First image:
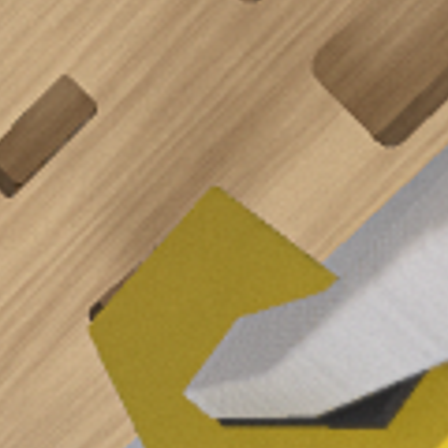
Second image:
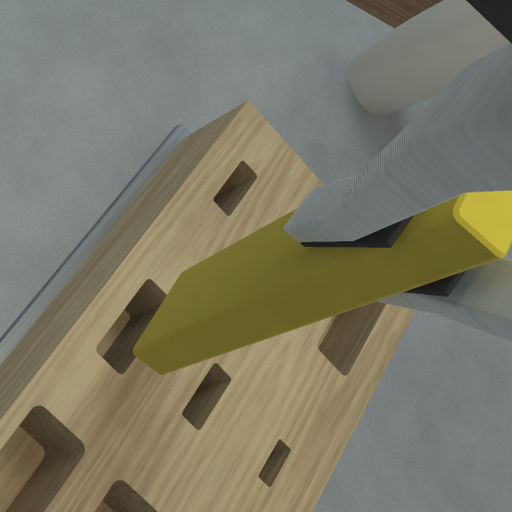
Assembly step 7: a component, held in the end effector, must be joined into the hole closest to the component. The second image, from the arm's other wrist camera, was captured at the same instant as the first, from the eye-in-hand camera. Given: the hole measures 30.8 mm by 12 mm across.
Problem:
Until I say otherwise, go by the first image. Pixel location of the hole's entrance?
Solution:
(174, 276)
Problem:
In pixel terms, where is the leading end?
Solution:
(175, 280)
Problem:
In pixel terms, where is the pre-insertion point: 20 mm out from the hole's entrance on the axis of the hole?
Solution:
(177, 295)
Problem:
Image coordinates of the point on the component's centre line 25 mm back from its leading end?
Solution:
(202, 313)
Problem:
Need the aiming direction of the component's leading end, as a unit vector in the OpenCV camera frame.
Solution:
[-0.03, -0.27, 0.96]
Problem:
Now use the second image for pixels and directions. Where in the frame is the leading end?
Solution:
(172, 322)
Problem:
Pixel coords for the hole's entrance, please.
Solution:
(135, 325)
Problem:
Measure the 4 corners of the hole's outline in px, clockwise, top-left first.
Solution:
(148, 276), (174, 302), (122, 376), (94, 349)
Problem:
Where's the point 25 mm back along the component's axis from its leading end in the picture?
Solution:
(213, 303)
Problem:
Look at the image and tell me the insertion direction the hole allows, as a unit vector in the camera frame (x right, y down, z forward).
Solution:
[-0.53, 0.23, 0.82]
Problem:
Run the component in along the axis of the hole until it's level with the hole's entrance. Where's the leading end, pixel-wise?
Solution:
(137, 332)
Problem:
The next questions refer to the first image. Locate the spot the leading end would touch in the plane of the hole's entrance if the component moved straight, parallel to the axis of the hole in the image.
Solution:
(172, 262)
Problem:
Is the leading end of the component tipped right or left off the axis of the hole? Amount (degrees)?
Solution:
7 deg left
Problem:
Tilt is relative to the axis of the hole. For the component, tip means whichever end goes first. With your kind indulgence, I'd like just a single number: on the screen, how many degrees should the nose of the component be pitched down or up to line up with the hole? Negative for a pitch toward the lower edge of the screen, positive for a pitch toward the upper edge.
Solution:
-2°
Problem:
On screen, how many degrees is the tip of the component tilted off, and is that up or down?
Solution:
2°, up
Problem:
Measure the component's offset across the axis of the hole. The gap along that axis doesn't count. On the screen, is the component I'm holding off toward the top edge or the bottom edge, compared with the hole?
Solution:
top
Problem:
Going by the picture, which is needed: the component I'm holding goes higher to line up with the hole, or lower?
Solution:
lower
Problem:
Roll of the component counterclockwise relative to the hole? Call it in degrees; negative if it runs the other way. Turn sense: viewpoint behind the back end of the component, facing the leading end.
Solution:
4
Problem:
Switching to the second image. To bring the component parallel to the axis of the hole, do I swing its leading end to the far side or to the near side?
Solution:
Near side
